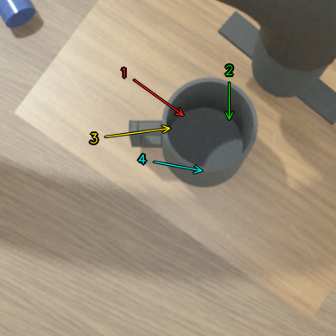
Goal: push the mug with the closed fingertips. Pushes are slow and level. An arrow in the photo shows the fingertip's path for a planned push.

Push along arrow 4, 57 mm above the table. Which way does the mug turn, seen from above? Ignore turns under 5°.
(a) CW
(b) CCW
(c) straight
b
